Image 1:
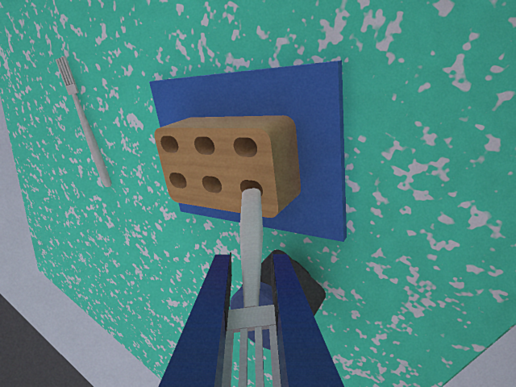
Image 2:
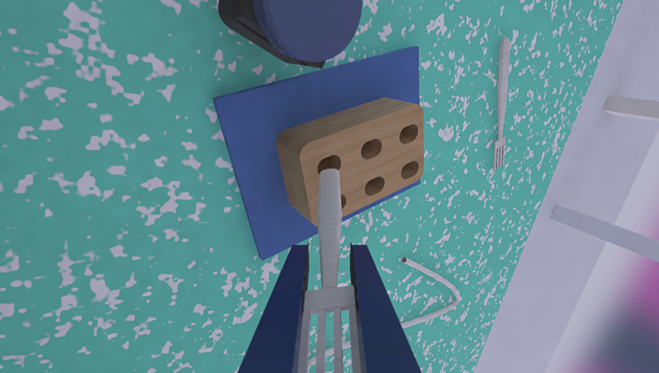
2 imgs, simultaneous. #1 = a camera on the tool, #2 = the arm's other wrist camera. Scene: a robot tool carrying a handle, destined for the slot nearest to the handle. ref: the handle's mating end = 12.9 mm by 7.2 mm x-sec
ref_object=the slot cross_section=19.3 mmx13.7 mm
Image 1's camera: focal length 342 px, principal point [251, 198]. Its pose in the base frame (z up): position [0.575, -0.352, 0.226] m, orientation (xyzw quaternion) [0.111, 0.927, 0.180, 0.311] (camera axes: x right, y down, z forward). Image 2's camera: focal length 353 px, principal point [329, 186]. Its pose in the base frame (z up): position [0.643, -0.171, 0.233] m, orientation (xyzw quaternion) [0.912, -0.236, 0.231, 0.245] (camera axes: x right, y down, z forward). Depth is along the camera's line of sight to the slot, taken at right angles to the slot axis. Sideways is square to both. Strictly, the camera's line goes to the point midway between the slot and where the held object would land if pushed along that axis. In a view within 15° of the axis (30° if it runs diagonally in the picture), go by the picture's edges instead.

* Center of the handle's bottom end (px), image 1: [251, 191]
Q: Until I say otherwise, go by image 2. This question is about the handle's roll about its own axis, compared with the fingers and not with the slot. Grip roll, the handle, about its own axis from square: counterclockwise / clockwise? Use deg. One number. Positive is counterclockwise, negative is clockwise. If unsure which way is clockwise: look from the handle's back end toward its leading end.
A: 8.8
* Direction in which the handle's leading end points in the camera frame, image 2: [0.00, -0.44, 0.90]
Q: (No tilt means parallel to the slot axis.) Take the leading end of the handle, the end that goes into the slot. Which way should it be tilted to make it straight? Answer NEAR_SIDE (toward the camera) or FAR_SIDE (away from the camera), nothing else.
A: NEAR_SIDE
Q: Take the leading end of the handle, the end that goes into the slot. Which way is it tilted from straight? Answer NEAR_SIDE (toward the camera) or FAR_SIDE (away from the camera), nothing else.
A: FAR_SIDE
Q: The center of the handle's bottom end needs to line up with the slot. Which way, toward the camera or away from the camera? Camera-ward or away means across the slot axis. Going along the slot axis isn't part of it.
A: Away
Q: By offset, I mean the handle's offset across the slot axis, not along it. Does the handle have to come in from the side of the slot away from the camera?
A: No
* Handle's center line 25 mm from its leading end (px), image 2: [329, 188]
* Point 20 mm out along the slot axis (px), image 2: [346, 175]
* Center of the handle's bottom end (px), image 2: [329, 171]
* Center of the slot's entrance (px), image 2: [329, 165]
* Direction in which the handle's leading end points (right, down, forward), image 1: [0.00, -0.44, 0.90]
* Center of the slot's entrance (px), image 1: [251, 189]
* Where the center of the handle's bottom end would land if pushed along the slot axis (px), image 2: [324, 169]
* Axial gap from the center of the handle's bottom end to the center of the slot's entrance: 6 mm
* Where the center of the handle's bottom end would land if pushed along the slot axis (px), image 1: [255, 188]
